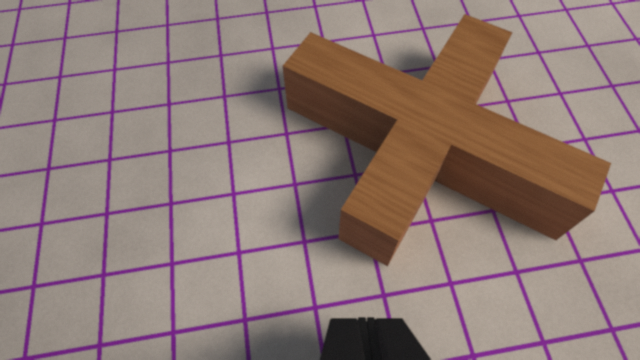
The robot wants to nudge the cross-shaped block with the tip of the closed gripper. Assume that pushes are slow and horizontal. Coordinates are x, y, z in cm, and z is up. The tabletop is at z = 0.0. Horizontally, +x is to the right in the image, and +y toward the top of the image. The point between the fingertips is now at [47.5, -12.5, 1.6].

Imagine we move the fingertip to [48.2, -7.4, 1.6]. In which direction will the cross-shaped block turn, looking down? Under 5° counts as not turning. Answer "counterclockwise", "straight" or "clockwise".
clockwise
